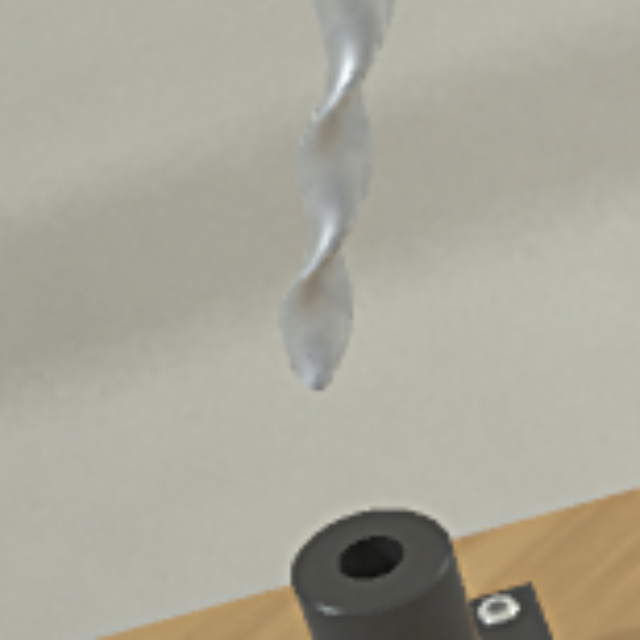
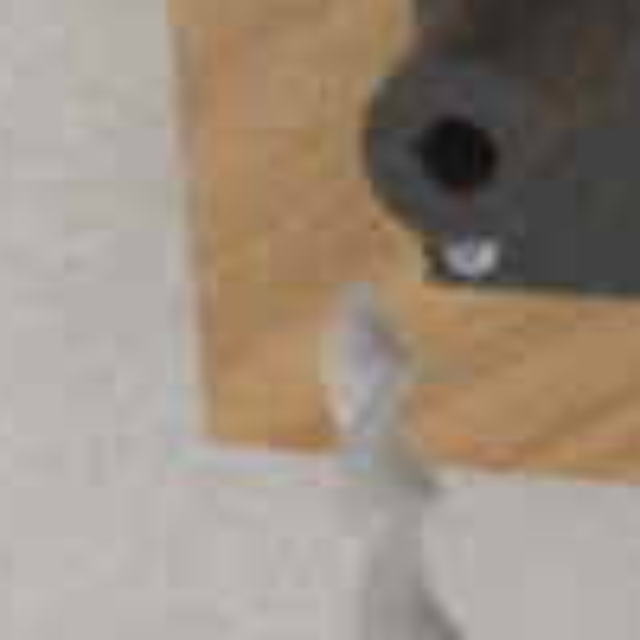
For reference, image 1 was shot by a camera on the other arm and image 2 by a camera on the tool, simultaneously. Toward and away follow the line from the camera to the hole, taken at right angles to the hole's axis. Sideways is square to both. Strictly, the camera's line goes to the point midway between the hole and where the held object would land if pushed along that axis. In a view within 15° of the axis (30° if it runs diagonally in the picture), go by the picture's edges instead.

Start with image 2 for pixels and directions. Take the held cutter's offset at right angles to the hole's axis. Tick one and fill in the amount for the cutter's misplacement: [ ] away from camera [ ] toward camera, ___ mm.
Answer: Away from camera, 1 mm

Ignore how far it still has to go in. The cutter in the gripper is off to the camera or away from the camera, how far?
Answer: Away from the camera, 1 mm.

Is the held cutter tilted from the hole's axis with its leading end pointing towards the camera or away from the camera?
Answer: away

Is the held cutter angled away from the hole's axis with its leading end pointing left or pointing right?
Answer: left

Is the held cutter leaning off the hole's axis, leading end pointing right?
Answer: no
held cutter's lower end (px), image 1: (308, 372)
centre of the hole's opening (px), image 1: (371, 557)
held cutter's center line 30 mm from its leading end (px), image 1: (345, 70)
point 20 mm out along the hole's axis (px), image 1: (320, 403)
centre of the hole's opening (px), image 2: (457, 155)
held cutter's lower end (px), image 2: (366, 322)
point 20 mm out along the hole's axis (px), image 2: (385, 274)
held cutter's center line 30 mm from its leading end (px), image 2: (399, 566)
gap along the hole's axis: 25 mm
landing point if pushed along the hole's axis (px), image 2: (457, 170)
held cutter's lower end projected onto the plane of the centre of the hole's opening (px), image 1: (372, 565)

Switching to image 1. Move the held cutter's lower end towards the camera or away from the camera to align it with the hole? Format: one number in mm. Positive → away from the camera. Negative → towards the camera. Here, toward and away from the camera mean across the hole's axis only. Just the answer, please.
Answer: 1

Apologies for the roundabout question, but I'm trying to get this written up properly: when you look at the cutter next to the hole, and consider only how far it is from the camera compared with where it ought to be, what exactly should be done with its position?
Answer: Move it farther from the camera
